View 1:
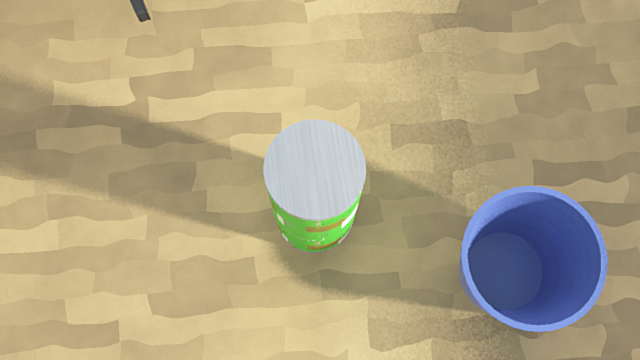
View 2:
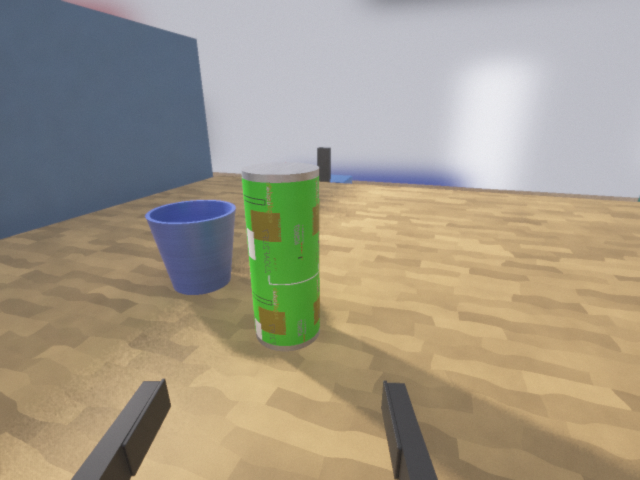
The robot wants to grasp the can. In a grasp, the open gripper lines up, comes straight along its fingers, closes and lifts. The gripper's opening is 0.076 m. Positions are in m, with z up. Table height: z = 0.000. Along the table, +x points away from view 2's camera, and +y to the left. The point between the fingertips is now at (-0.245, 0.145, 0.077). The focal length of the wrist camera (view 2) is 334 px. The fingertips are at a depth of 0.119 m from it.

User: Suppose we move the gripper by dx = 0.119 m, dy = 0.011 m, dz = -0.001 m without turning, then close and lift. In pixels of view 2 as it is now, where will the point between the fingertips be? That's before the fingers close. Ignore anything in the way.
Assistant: (281, 257)

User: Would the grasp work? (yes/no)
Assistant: no

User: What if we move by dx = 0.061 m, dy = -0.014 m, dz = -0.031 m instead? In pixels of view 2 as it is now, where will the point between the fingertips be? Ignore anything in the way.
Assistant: (316, 349)

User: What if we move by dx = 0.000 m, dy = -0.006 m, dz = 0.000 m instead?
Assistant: (292, 393)

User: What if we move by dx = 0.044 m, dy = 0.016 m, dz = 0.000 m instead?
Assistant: (253, 320)

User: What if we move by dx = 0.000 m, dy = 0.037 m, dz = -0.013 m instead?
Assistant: (177, 421)
